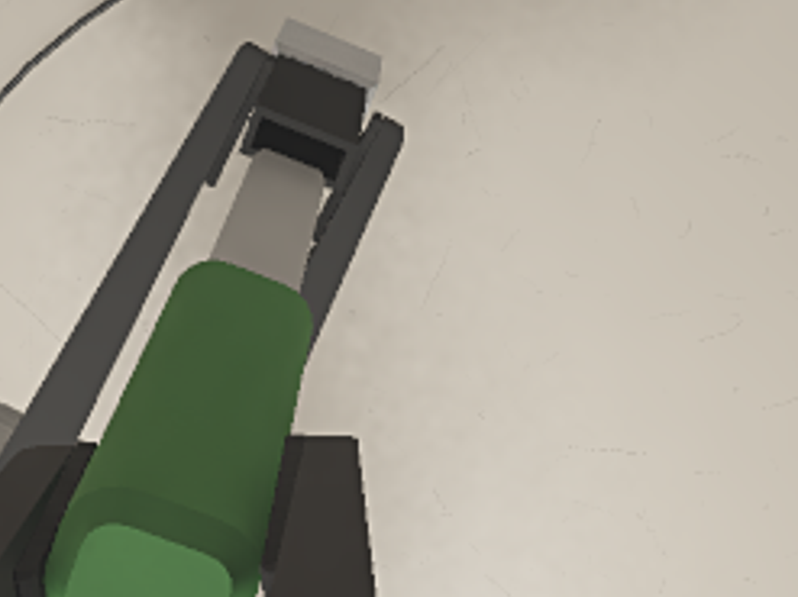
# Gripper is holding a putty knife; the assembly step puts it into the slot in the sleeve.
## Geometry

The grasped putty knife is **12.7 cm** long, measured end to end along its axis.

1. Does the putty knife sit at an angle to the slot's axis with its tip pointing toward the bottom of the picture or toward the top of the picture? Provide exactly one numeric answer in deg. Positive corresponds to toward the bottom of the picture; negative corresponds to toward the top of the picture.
0
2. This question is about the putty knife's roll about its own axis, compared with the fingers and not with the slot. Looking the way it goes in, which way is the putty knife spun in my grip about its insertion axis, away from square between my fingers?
Clockwise
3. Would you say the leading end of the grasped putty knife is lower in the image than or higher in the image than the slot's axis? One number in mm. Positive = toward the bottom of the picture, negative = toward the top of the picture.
0.0
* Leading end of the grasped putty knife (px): (291, 162)
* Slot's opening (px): (298, 149)
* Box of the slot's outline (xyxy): [249, 116, 347, 181]
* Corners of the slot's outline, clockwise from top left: (261, 116), (347, 151), (335, 181), (249, 147)
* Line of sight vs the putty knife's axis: 15°
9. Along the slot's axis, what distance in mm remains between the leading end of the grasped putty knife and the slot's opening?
Hard to tell from nearly end-on: roughly 0 to 14 mm. A look from the side would settle it.
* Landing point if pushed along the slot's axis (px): (295, 149)
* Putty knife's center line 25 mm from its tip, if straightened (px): (277, 209)
